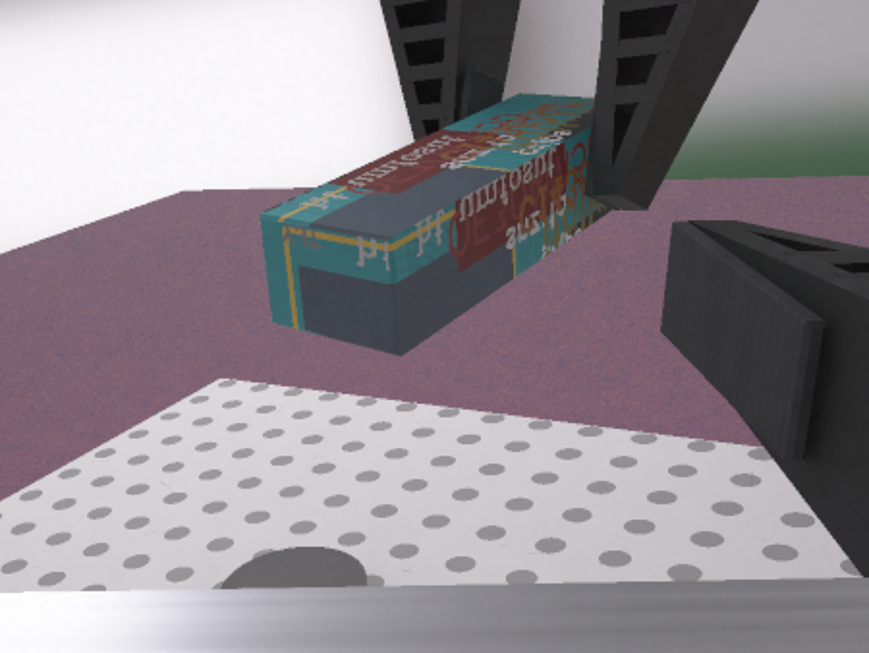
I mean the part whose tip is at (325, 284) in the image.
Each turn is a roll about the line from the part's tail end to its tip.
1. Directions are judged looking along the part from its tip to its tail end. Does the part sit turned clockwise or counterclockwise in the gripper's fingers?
clockwise
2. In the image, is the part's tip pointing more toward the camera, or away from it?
toward
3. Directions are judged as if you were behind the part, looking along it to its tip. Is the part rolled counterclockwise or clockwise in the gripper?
counterclockwise
